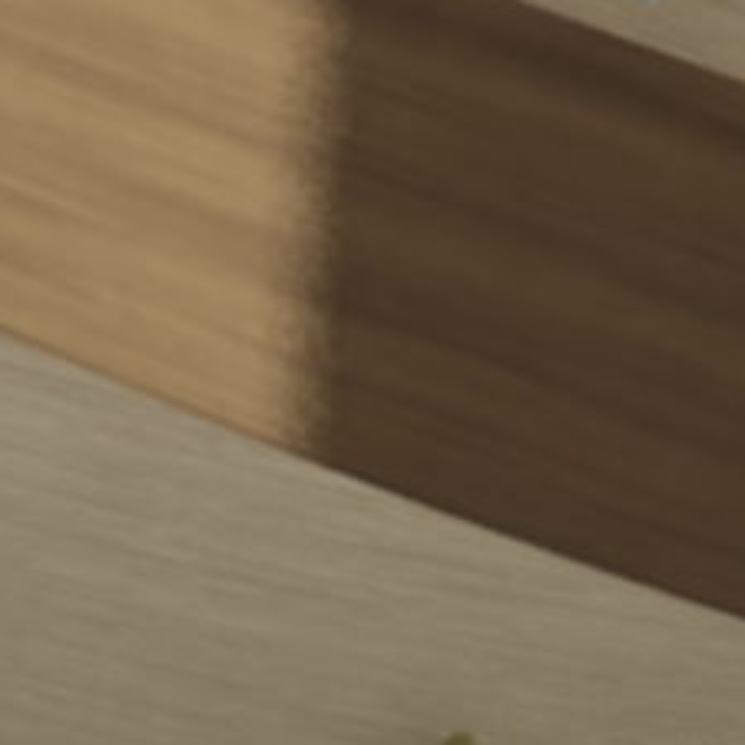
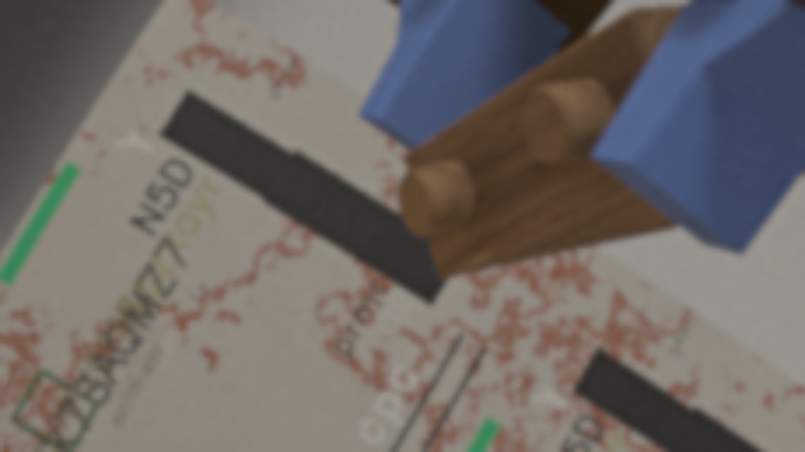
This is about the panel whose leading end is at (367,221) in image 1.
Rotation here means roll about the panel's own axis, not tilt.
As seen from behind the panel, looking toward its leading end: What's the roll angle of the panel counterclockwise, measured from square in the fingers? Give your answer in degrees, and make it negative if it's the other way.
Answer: -23

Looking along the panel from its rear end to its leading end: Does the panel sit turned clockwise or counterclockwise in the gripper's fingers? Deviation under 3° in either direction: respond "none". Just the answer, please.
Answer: Clockwise
